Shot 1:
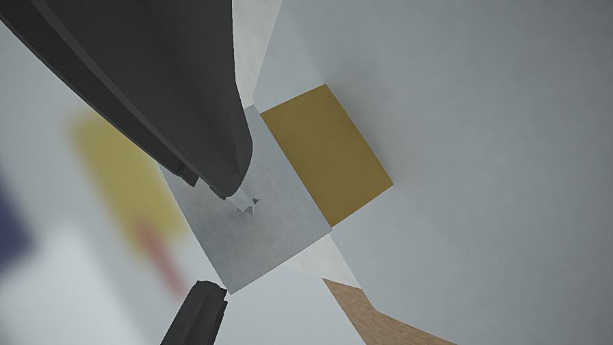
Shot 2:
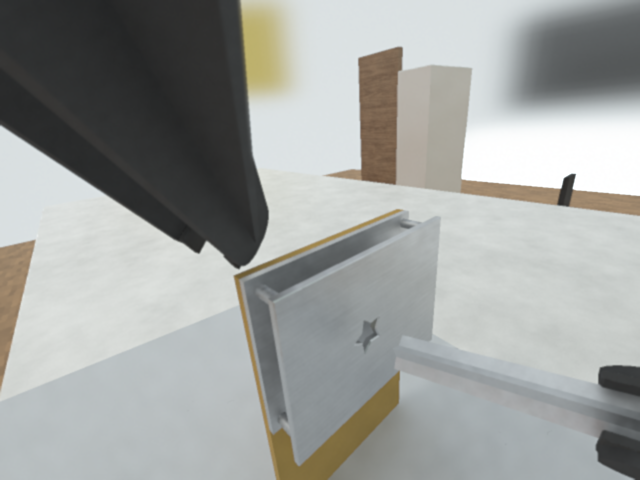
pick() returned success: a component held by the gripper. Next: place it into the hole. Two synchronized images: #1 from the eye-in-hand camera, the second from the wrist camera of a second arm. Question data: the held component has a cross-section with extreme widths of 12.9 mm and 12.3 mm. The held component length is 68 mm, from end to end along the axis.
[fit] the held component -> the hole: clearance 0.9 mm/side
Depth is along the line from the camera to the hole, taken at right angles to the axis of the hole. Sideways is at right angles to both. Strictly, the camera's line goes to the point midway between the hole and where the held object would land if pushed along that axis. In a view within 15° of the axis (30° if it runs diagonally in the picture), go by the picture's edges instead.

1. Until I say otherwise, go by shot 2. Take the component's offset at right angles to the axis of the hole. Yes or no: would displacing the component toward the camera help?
No

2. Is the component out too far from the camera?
No

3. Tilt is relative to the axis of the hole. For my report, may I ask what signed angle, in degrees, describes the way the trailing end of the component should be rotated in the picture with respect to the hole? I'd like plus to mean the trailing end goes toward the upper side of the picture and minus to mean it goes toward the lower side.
-13°

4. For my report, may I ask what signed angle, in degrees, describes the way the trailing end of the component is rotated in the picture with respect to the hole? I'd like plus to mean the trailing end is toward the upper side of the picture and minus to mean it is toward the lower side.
+13°

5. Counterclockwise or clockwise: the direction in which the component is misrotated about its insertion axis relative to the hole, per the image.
counterclockwise

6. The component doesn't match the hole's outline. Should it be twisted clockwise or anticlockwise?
clockwise
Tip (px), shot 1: (246, 200)
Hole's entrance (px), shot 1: (245, 202)
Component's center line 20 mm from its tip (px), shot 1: (238, 191)
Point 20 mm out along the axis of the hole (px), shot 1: (246, 196)
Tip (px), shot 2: (400, 352)
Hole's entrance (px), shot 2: (368, 334)
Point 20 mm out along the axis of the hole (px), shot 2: (409, 357)
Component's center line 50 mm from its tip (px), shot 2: (566, 401)
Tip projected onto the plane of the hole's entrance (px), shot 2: (366, 333)
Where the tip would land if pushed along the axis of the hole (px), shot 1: (245, 205)

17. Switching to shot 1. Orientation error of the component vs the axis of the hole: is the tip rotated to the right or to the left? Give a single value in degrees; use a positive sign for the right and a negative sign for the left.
+13

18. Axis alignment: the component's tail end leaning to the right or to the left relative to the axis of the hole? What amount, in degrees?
Left, 13 deg
